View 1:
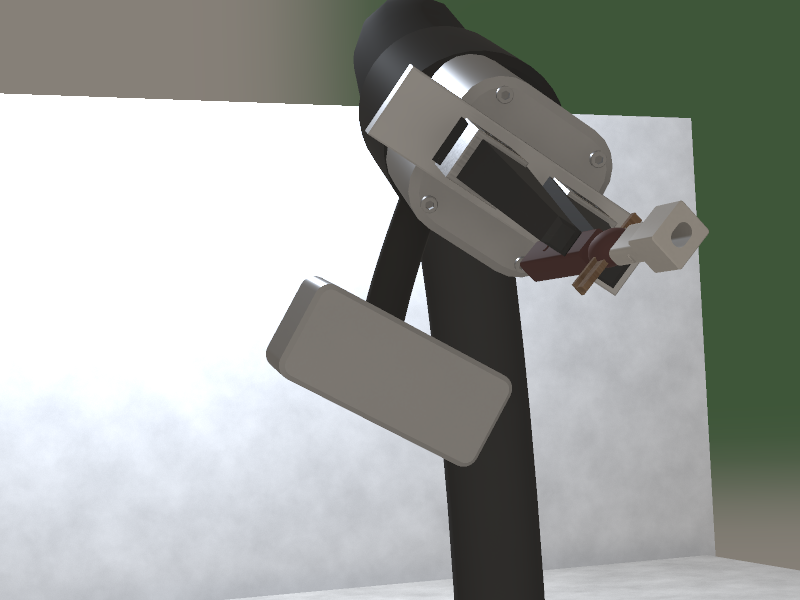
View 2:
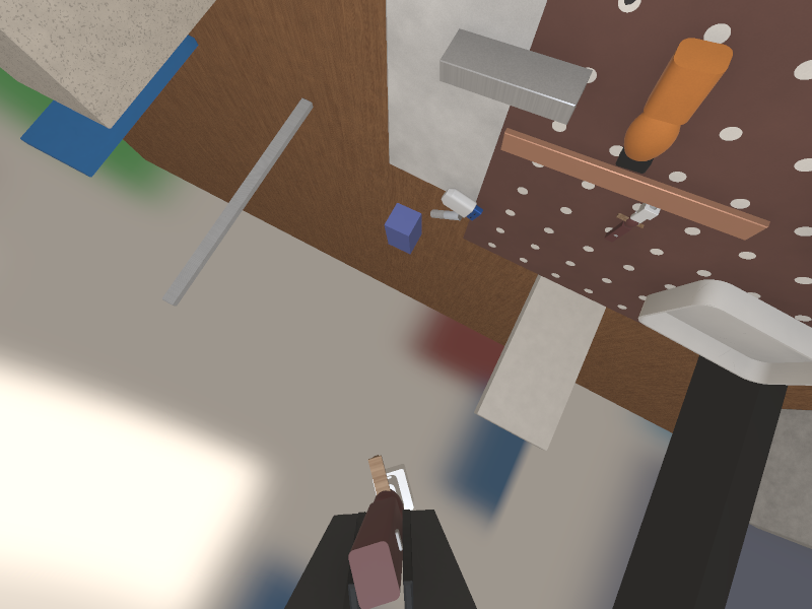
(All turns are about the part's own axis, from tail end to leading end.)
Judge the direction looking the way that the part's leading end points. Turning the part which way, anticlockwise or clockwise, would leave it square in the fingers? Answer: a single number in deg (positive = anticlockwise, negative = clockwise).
-13

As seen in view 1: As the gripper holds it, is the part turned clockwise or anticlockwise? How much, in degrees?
13 deg clockwise

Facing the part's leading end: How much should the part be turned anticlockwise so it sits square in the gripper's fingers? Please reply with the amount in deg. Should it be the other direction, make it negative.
13

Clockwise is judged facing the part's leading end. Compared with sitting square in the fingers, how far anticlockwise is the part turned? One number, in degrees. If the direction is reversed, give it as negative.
-13
